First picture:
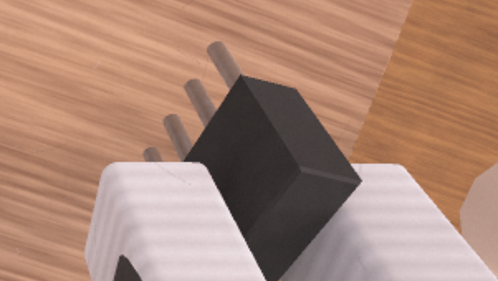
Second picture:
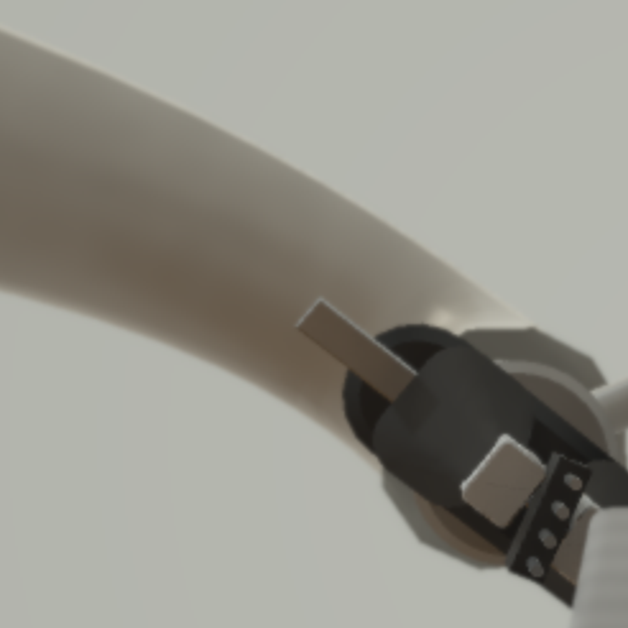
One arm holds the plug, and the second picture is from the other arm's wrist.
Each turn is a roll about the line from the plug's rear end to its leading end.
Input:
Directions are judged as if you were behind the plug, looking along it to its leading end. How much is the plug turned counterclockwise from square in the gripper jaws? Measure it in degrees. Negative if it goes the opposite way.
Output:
-15
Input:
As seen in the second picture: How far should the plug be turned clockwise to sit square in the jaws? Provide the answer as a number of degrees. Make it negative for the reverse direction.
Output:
15
